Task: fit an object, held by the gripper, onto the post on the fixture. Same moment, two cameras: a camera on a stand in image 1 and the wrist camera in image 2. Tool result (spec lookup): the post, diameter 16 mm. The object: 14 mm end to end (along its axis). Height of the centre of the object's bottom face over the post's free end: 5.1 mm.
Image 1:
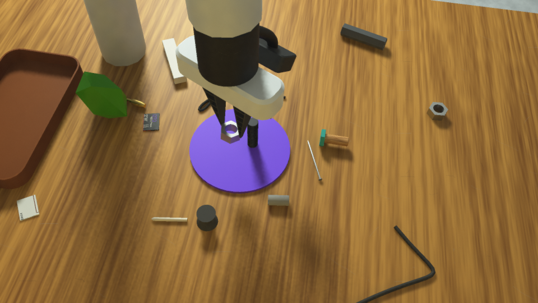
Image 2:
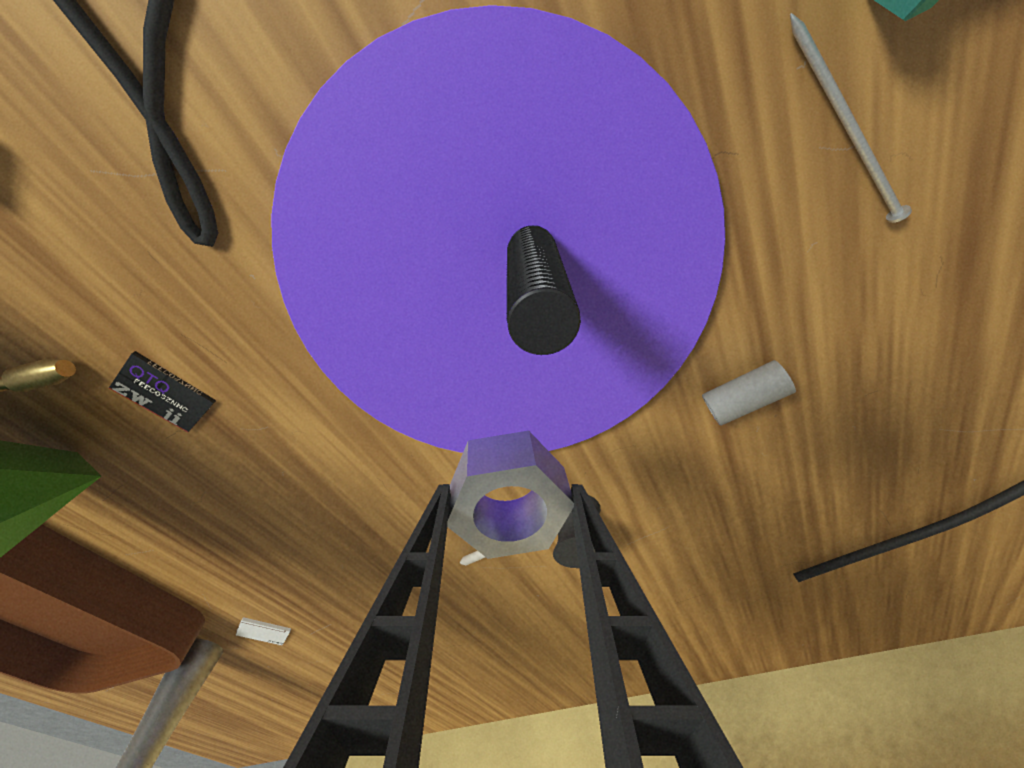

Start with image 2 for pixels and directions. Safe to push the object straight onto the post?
No. Tilt the object's tail end 4° to the left and 7° away from the viewer, pivoting on its leading end. Shift the object 10.4 mm to the right and 39.4 mm toward the viewer. Then push it straight on.
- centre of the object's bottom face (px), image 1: (230, 135)
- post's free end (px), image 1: (252, 121)
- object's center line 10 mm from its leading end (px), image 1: (230, 130)
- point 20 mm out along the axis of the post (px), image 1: (252, 112)
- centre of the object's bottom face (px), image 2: (506, 475)
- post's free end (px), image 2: (544, 324)
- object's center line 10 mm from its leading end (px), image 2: (509, 503)
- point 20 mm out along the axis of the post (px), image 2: (552, 377)
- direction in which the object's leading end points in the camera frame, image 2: [-0.07, -0.46, 0.89]
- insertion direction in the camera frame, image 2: [0.00, -0.57, 0.82]
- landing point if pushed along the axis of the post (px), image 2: (506, 461)
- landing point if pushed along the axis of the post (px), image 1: (230, 137)
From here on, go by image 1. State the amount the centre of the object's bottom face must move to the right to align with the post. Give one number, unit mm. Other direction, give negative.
31.3
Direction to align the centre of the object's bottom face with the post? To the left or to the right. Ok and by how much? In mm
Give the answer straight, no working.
right, 31.3 mm
